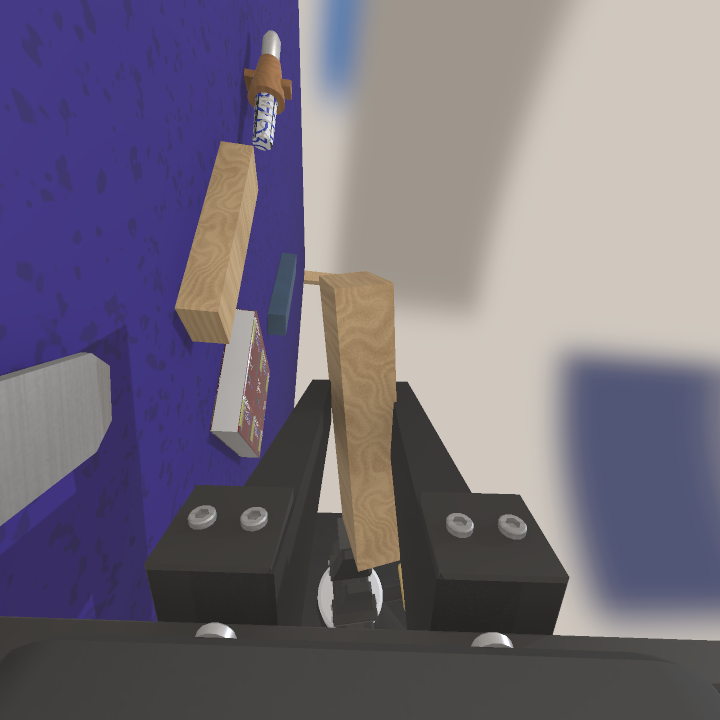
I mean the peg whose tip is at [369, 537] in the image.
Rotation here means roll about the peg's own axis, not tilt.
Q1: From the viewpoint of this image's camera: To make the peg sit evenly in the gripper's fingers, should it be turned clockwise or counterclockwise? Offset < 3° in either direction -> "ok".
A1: clockwise

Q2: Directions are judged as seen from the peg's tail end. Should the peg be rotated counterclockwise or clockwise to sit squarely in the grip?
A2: clockwise

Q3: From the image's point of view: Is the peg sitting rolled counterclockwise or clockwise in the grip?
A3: counterclockwise

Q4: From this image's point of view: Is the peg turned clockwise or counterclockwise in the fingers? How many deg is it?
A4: 15° counterclockwise
